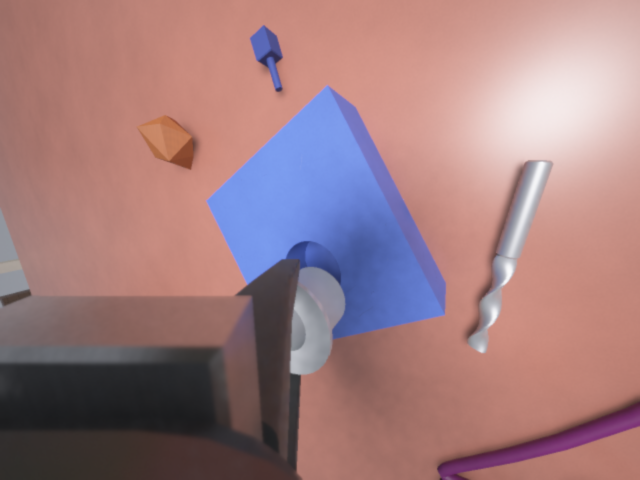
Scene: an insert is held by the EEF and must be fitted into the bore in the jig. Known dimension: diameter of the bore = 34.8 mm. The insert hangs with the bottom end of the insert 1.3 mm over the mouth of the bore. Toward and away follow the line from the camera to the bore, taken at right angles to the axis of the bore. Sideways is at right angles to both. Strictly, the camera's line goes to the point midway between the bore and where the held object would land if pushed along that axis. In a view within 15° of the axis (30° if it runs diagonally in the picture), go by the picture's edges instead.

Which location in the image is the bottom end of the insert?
(316, 297)

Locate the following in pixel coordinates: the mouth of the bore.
(311, 272)

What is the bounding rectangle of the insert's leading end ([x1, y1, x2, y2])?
[290, 267, 345, 325]

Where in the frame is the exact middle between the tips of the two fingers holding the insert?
(292, 313)

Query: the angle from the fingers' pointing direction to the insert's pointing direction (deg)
28.6°

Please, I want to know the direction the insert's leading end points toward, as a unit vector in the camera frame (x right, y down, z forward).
[0.47, -0.22, 0.85]

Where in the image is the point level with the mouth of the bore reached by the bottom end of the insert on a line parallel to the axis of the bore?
(317, 295)

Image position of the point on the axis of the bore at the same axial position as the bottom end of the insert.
(309, 273)

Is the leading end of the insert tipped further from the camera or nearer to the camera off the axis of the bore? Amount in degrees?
nearer, 0.1°

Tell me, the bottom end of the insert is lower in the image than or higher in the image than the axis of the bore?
lower

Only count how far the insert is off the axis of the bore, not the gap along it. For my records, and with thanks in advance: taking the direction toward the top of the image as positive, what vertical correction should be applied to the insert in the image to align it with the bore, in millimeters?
+11.9 mm

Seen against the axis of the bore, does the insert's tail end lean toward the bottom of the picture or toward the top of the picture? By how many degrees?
down, 0.1°
